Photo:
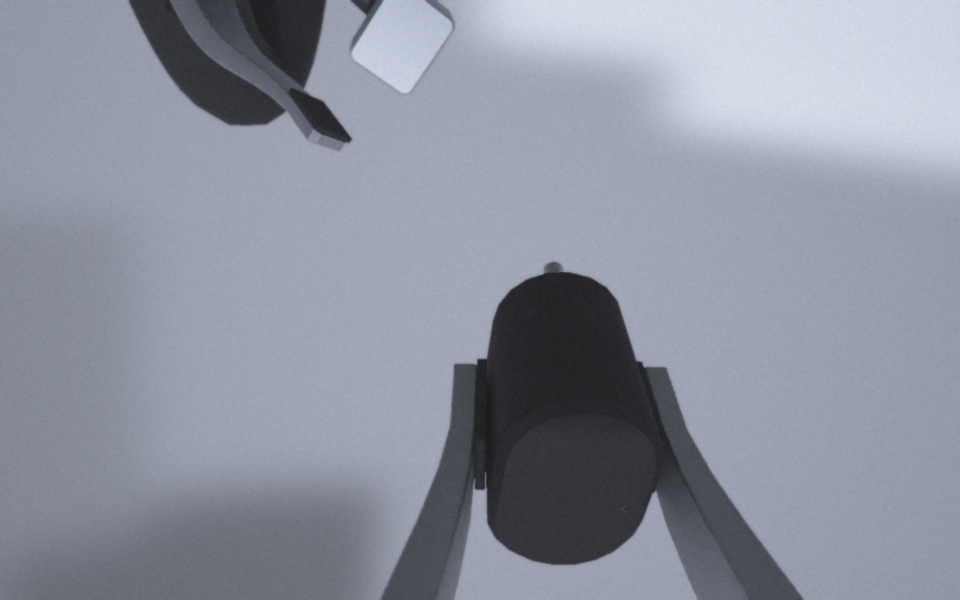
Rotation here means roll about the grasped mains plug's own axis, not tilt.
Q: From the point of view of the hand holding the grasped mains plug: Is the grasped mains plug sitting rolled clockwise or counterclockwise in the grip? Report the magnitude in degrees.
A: Clockwise, 6.3°
